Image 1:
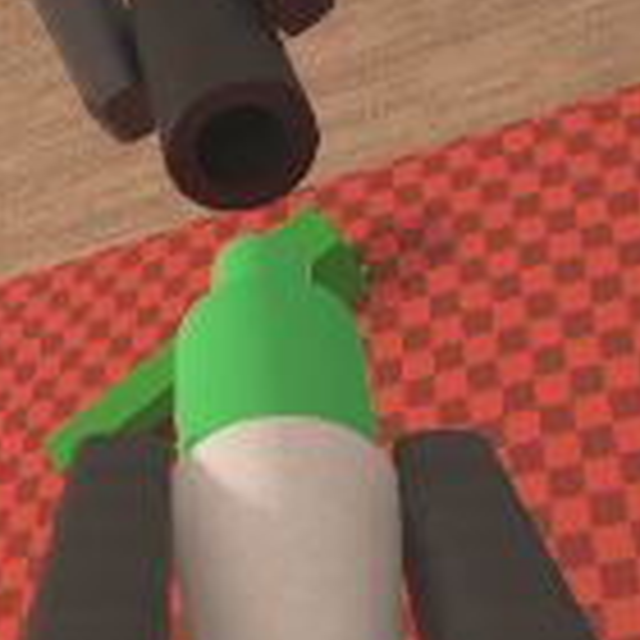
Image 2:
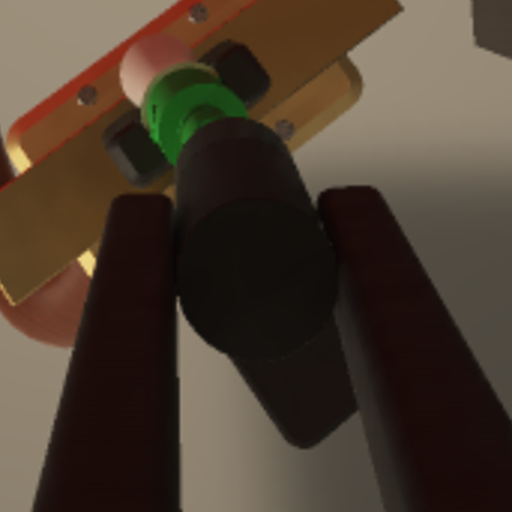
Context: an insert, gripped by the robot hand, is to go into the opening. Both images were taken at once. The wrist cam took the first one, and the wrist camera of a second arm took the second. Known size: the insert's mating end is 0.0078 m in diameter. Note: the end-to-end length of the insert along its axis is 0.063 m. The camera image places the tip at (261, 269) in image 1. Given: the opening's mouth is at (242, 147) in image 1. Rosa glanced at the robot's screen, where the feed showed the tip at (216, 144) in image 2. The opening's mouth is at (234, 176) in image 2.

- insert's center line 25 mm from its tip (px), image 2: (188, 109)
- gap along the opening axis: 19 mm
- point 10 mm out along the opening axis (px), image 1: (262, 207)
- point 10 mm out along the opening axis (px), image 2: (229, 154)

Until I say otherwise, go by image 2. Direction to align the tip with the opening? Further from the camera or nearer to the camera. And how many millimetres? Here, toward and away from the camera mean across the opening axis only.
nearer, 1 mm

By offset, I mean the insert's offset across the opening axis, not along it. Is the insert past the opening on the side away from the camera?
Yes

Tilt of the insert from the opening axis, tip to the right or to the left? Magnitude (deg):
right, 8°

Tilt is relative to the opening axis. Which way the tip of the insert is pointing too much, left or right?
It points too much to the right.
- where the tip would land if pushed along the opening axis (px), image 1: (223, 149)
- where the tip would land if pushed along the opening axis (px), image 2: (223, 184)
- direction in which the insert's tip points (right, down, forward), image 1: [0.02, -0.45, 0.89]
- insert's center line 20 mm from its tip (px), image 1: (278, 455)
